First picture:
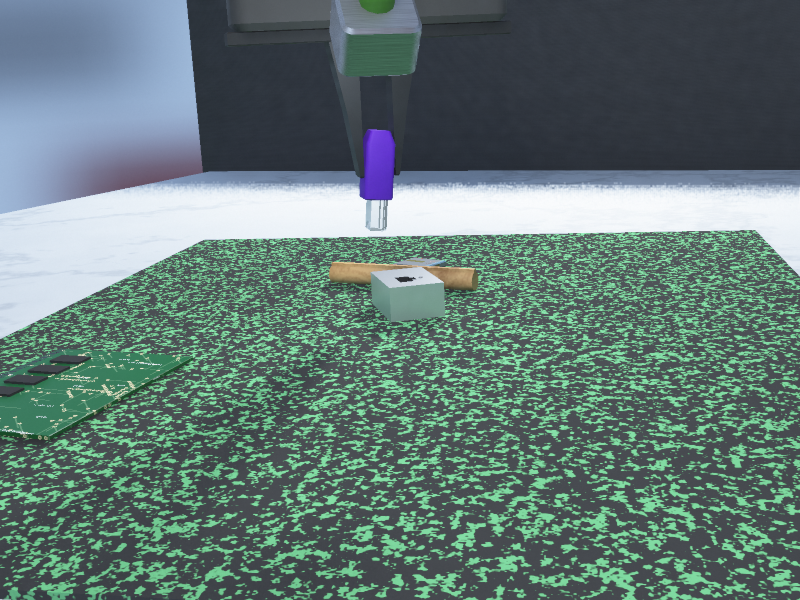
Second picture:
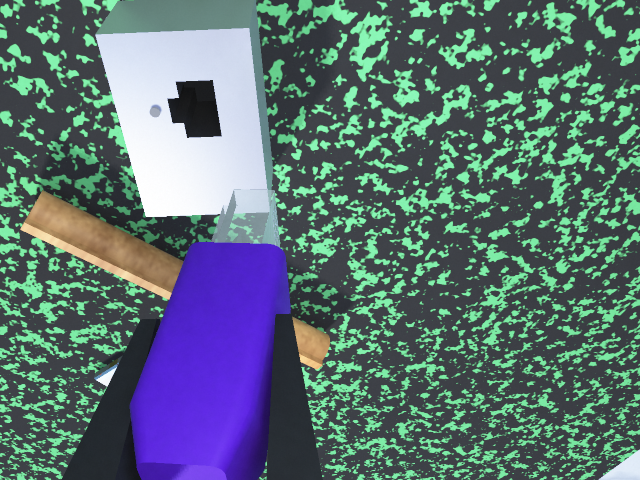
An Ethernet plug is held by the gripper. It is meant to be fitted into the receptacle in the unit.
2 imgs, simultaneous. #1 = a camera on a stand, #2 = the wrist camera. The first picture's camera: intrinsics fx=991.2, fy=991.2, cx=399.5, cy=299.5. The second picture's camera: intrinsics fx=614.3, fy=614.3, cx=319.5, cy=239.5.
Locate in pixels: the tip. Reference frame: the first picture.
x=374, y=229

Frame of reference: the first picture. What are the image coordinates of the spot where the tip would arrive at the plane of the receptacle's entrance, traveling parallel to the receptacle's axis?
x=377, y=278

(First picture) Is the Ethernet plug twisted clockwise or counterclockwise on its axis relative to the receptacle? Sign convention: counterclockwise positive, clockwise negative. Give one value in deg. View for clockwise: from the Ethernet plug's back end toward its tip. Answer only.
0.0

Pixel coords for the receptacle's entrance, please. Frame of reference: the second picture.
x=199, y=109

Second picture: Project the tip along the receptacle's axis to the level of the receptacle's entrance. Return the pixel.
x=265, y=139

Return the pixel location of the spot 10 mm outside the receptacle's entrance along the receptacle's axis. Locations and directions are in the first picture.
x=403, y=259

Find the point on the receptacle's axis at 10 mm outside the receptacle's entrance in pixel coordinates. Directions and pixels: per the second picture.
x=192, y=137

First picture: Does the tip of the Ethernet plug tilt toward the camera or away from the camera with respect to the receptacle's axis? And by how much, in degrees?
Toward, 1.0°

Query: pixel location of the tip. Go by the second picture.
x=258, y=217

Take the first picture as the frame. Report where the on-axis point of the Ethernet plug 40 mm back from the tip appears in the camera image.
x=378, y=146

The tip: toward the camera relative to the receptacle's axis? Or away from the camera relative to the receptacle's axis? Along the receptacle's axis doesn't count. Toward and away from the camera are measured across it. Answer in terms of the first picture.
Away

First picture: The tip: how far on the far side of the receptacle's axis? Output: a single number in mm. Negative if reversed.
4.2

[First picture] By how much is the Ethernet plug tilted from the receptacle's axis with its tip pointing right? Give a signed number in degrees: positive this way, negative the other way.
-5.7

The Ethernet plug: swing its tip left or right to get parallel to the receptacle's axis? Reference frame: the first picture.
Right

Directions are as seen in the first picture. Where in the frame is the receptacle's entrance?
x=404, y=279

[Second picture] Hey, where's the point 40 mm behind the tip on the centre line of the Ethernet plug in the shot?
x=203, y=427
